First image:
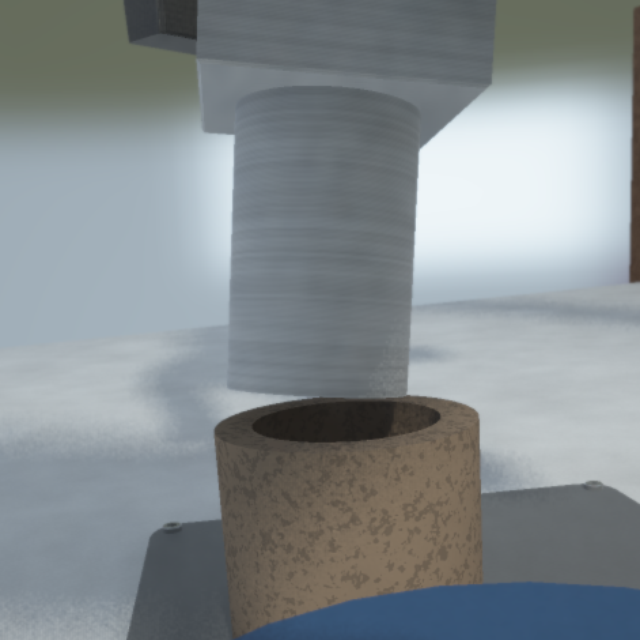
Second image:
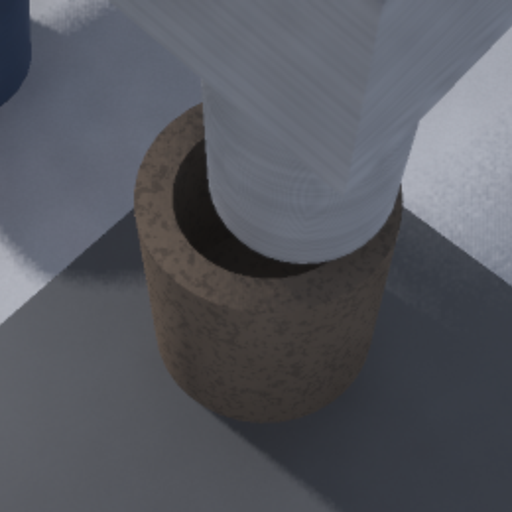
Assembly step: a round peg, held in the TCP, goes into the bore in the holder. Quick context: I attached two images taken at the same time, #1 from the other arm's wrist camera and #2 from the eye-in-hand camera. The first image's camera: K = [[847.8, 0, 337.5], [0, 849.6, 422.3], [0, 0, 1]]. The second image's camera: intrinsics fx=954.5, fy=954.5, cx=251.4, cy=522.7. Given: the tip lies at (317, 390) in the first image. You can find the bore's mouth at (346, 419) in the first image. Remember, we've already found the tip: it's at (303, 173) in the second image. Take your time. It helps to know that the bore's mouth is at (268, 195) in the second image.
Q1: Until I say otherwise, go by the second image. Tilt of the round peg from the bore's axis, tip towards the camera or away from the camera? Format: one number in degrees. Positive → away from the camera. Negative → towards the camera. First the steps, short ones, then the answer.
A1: If it were straight, the round peg would be seen about 39° from end-on
It's seen about 30° from end-on
Its back end leans 39 - 30 = 9° towards the camera, so its tip points away from the camera
=> 9
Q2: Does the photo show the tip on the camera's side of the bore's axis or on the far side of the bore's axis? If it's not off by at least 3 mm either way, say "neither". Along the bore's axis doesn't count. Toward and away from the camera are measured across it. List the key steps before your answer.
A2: The second image: tip at (303, 173), bore at (268, 195)
The first image: tip at (317, 390), bore at (346, 419)
Let g be the gap along the axis, d the offset away from the second image's camera, and s the offset to the right in the second image
s ≈ 5.4 mm
In the second image it looks 3.4 mm out along the axis: 0.61 g + 0.79 d - 0.02 s = 3.4
In the first image it looks 5.1 mm out along the axis: 0.98 g - 0.15 d + 0.15 s = 5.1
Solving: g = 4.5 mm, d = 0.9 mm
=> neither
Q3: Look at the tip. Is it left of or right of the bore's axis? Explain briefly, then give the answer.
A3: Tip at (303, 173), bore at (268, 195)
Gap along the axis ≈ 4.5 mm
Pushed straight in, it lands at (302, 192)
Its miss has a component of 33.3 px right
Scale that way ≈ 6.16 px/mm
Offset = 33.3 / 6.16 = 5.4 mm
=> right
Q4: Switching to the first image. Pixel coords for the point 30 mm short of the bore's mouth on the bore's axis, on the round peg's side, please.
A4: (335, 234)
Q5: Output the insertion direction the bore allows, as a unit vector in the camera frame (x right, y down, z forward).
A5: [0.06, 0.97, 0.21]
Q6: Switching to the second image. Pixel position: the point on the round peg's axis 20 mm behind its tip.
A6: (312, 96)
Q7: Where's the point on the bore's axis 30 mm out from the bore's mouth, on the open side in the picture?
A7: (273, 48)
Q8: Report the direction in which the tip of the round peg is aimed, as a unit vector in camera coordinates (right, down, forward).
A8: [-0.01, 0.17, 0.98]
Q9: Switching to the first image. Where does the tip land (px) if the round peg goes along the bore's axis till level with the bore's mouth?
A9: (318, 417)
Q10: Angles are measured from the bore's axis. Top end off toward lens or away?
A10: away
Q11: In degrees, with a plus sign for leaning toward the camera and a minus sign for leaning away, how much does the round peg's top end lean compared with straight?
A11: -7°
